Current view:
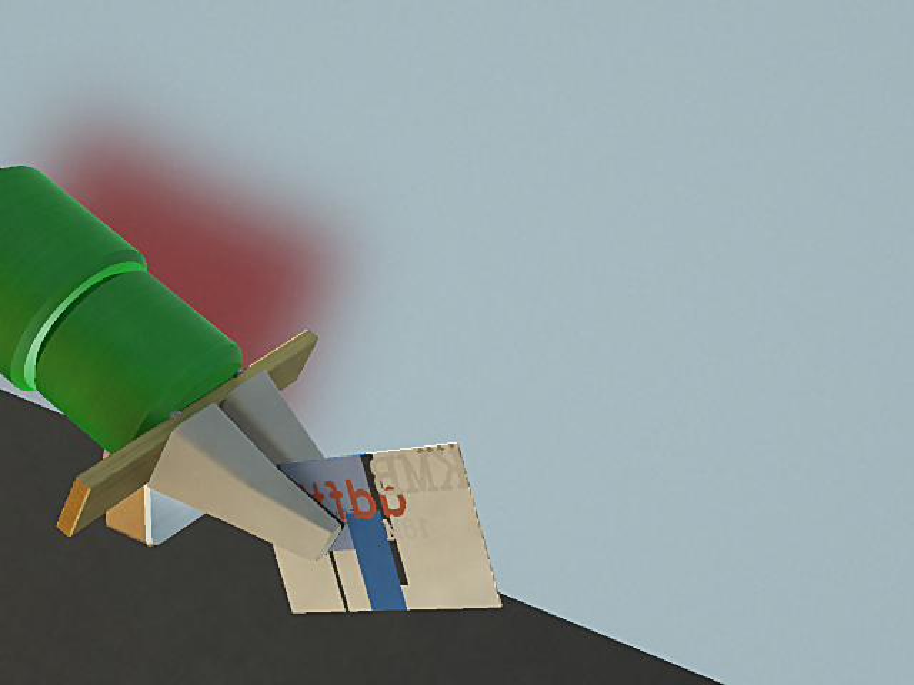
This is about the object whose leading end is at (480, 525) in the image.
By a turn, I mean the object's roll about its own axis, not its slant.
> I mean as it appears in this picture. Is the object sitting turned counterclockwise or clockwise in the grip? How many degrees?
clockwise, 7.2°

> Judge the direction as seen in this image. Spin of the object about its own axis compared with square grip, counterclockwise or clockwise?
clockwise
